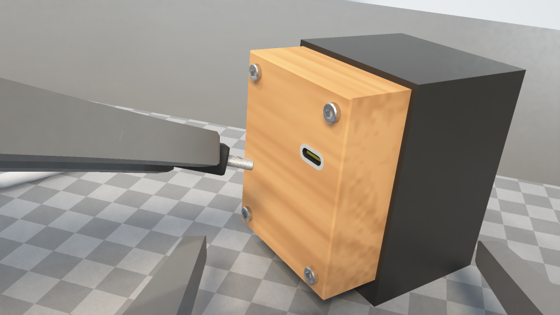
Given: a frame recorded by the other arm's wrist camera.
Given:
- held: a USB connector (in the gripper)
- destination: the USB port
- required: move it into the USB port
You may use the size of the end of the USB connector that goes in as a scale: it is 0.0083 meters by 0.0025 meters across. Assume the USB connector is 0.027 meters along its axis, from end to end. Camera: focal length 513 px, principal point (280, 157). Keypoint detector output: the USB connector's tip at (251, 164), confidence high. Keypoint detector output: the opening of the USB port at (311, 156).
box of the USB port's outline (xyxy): [302, 147, 321, 165]
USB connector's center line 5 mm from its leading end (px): (232, 161)
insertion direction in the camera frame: [0.84, -0.17, 0.52]
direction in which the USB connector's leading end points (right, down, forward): [0.96, 0.19, 0.22]
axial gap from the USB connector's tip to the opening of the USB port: 17 mm
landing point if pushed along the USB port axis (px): (303, 153)
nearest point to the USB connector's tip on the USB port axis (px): (259, 167)
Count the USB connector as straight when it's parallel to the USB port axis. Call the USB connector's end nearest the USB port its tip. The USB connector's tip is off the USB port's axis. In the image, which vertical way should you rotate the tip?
Up
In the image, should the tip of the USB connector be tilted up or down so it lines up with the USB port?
up
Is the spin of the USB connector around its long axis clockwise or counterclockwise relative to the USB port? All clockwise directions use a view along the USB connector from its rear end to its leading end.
counterclockwise
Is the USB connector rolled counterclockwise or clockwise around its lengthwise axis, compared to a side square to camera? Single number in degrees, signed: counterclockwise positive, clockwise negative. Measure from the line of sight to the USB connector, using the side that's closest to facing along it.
-5
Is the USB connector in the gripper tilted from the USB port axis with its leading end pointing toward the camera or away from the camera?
toward
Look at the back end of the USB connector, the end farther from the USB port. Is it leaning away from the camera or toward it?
Away
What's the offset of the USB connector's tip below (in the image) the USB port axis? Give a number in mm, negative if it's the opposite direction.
-1
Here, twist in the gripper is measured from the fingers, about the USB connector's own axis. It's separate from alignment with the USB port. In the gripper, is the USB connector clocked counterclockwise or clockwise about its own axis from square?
clockwise
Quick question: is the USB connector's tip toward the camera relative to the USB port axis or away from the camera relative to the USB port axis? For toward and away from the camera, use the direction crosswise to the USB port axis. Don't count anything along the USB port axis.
away
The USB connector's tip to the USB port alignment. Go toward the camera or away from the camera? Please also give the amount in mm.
toward, 4 mm
